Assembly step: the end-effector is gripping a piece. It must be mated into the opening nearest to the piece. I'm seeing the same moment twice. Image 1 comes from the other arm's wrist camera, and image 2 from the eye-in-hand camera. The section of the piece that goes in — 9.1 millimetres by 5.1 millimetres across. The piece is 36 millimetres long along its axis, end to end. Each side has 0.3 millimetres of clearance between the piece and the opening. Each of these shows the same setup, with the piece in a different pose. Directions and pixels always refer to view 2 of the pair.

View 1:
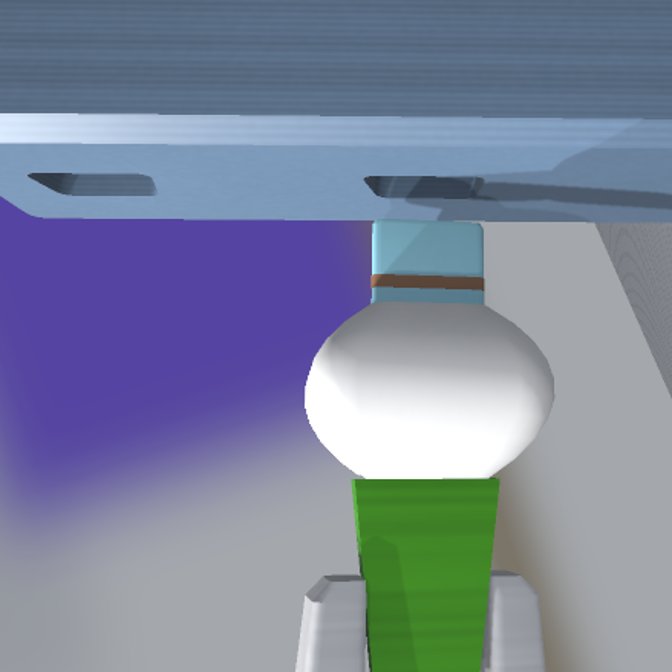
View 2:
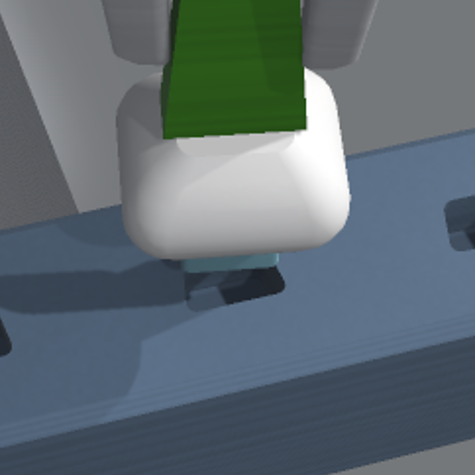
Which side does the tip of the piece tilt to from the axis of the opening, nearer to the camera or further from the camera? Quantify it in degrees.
nearer, 1°
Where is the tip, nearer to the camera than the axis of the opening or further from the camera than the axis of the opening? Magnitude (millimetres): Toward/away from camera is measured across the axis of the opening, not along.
further, 1.4 mm
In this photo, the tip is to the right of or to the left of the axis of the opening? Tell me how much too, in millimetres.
left, 0.5 mm
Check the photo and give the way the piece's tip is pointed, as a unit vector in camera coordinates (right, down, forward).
[-0.01, 0.39, 0.92]

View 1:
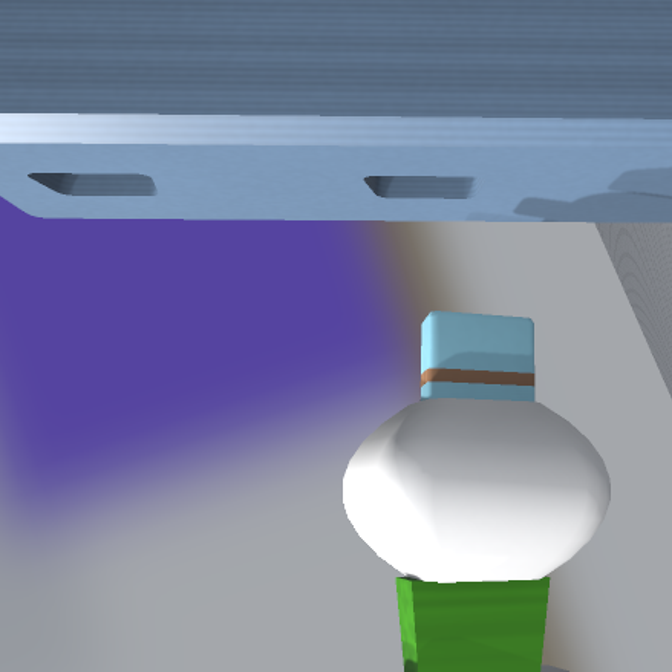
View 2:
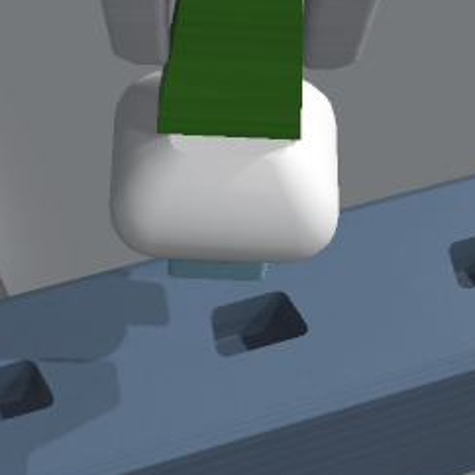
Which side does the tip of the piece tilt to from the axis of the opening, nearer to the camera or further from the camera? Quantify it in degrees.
0°
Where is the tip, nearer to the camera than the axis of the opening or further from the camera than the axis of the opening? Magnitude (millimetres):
further, 0.3 mm
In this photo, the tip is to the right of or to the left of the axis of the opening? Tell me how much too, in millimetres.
left, 4.7 mm
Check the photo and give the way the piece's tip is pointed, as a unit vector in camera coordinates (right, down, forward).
[-0.05, 0.42, 0.91]
